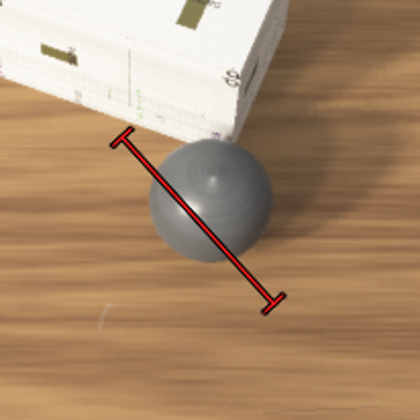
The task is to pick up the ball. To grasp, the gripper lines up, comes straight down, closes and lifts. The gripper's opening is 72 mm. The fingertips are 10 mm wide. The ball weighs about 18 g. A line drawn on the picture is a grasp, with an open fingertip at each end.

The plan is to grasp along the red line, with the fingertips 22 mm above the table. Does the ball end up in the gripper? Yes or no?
Yes
